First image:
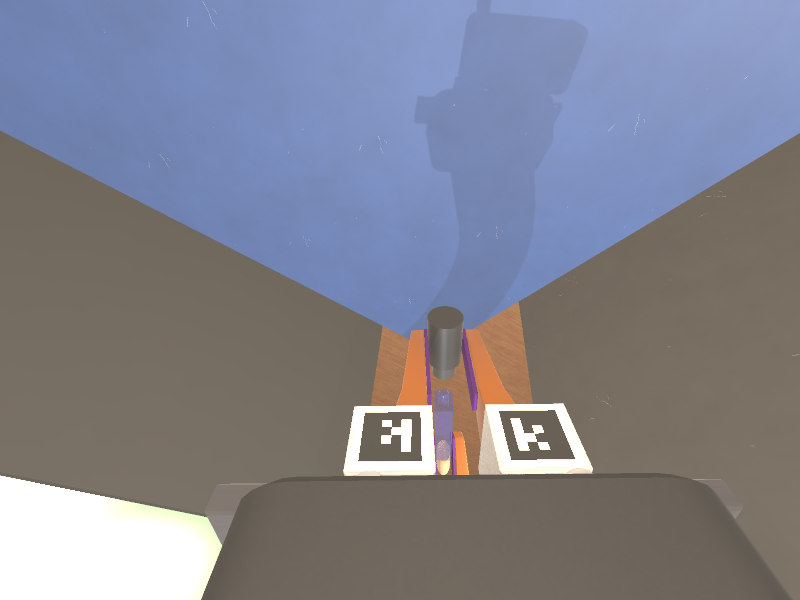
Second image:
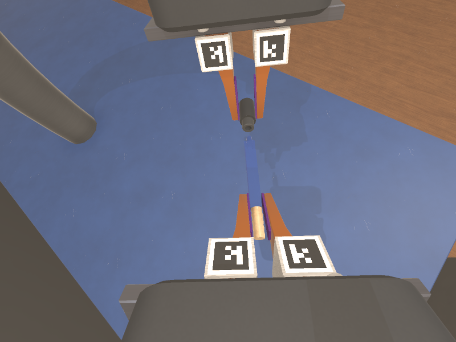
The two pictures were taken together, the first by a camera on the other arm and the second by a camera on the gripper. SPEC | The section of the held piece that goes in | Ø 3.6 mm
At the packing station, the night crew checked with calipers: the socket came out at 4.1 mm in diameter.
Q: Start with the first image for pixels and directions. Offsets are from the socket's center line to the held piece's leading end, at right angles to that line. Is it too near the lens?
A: Yes
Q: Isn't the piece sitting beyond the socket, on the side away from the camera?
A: No
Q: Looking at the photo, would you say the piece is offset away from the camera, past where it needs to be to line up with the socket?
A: No
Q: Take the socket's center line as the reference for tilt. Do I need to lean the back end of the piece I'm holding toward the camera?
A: Yes.
